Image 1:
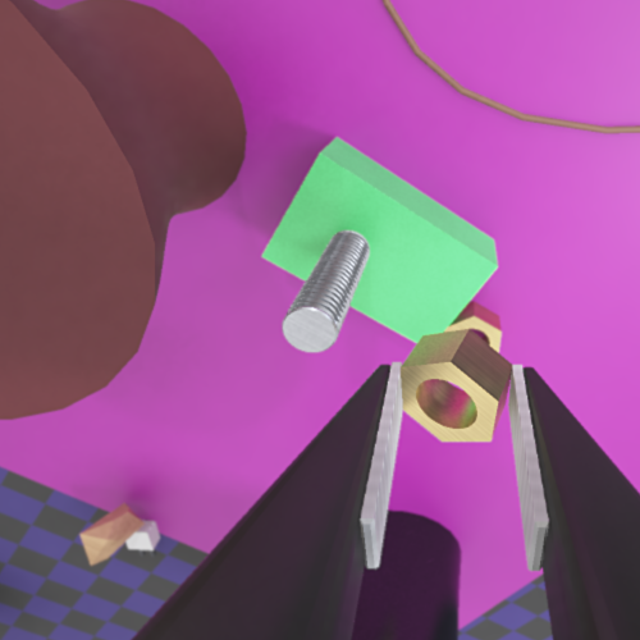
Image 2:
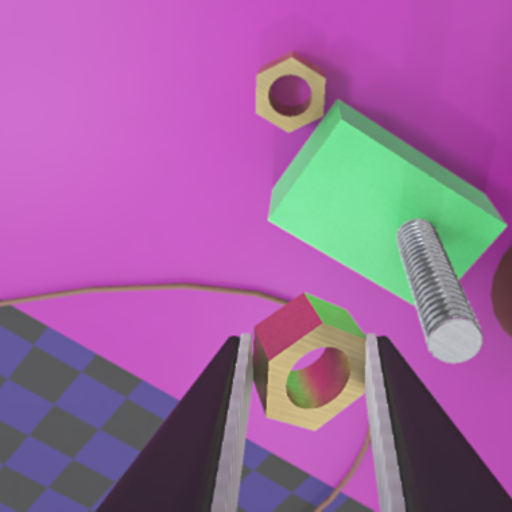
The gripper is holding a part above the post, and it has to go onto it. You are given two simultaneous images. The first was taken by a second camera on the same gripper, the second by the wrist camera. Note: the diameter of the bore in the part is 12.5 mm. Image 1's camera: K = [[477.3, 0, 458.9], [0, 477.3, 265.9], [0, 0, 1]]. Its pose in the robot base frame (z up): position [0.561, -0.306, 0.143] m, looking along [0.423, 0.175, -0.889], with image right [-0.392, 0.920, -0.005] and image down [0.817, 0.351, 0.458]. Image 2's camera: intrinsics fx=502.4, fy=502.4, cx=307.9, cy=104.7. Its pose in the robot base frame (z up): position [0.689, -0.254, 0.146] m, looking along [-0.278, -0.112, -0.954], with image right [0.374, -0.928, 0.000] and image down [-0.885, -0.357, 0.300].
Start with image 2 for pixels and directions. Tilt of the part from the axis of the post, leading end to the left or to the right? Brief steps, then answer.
Leading end at (299, 341)
10 mm back along its center line: (318, 377)
If it were straight, that would be at (299, 383)
The difference has a component of 19.9 px to the right
At about 5.54 px/mm, that's 19.9 / 5.54 = 3.6 mm
Its rear end leans asin(3.6 / 10) = 21° that way, so its leading end points to the left
Final answer: Left
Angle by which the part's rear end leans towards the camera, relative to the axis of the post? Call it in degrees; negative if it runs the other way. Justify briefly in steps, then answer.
If it were straight, the part would be seen about 43° from end-on
It's seen about 42° from end-on
Its rear end leans 43 - 42 = 1° nearer to the camera, so its leading end points further from the camera
Final answer: 1
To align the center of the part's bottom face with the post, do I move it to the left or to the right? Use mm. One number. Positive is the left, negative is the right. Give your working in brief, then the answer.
Leading end at (299, 341), post at (455, 342)
Gap along the axis ≈ 5.2 mm
Pushed straight on, it lands at (300, 323)
Its miss has a component of 149.7 px to the left
Scale that way ≈ 4.79 px/mm
Offset = 149.7 / 4.79 = 31.3 mm
Final answer: -31.3
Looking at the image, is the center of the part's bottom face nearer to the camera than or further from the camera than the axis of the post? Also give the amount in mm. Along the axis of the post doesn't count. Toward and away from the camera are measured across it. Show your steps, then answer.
Image 2: leading end at (299, 341), post at (455, 342)
Image 1: leading end at (464, 368), post at (309, 331)
Let g be the gap along the axis, d the offset away from image 2's camera, and s the offset to the right in image 2
s ≈ -31.3 mm
In image 2 it looks -8.0 mm out along the axis: 0.7 g + 0.7 d + 0.13 s = -8.0
In image 1 it looks -5.3 mm out along the axis: 0.63 g - 0.61 d + 0.49 s = -5.3
Solving: g = 5.3 mm, d = -10.9 mm
Final answer: Nearer, 10.9 mm
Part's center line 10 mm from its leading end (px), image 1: (446, 403)
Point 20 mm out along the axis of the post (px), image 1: (276, 398)
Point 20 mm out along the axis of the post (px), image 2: (488, 429)
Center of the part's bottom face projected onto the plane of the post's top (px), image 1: (464, 353)
